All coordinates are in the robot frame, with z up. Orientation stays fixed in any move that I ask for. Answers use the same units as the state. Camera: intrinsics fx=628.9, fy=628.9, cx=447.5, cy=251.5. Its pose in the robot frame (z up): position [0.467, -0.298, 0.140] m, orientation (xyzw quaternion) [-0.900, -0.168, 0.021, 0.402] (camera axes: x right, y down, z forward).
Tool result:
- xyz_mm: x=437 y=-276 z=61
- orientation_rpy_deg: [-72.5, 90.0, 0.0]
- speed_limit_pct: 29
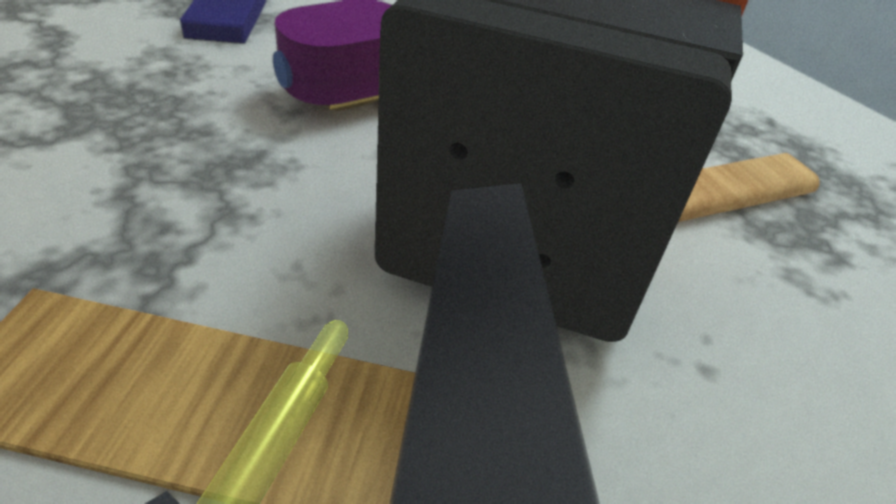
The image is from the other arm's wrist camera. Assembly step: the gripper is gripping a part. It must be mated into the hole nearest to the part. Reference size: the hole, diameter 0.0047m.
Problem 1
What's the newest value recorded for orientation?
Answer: [-72.5, 90.0, 0.0]
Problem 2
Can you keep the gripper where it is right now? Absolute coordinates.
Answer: x=437 y=-276 z=61
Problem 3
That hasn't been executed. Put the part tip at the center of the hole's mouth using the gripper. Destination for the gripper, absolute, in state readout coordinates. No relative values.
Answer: x=438 y=-214 z=57
